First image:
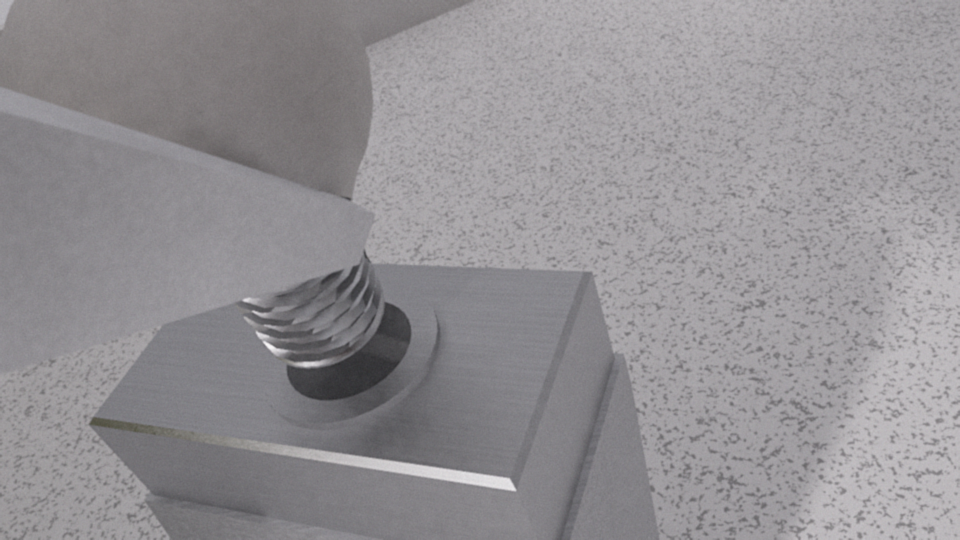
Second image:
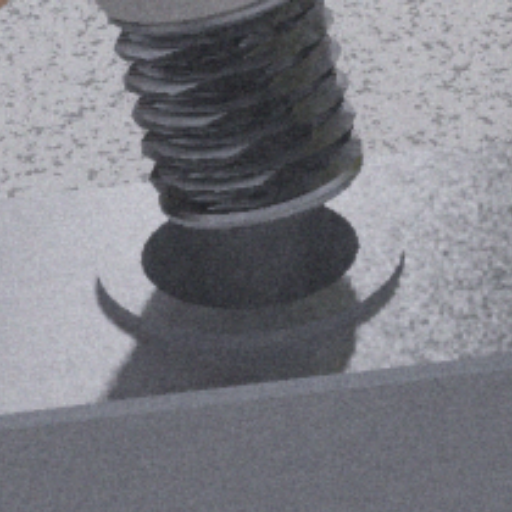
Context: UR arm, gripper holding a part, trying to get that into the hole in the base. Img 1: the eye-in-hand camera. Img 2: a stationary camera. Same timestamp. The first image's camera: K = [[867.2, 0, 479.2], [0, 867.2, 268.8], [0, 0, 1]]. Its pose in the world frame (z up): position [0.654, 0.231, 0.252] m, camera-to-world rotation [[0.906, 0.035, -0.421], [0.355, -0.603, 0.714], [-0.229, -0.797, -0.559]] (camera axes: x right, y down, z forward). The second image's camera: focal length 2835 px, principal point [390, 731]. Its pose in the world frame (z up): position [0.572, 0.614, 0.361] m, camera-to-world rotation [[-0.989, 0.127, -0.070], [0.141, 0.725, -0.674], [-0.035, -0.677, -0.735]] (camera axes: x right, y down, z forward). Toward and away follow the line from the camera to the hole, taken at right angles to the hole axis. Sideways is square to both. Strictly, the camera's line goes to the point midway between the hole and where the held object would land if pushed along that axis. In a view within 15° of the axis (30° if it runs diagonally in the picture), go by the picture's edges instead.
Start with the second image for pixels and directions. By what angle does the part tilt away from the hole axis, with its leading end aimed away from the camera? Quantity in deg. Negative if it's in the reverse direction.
-8

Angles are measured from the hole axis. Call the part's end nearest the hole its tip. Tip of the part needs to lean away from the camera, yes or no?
Yes

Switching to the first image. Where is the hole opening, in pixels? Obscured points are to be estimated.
[348, 347]

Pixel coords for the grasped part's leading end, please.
[324, 315]

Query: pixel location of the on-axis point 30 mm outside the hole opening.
[287, 236]

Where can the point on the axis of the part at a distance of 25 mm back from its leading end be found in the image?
[277, 234]

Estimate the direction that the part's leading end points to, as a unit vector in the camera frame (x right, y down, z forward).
[0.19, 0.60, 0.78]

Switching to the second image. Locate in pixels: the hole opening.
[249, 250]

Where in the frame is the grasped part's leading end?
[262, 187]

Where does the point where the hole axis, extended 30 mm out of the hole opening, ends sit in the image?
[227, 22]

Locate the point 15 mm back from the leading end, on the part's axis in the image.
[232, 68]

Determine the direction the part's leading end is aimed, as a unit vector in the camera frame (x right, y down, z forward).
[0.21, 0.82, 0.54]

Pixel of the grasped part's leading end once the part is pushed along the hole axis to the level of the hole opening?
[268, 251]

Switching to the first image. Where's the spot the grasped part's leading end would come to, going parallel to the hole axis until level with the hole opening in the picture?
[340, 344]

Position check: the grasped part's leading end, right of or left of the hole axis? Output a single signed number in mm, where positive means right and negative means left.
-1.1
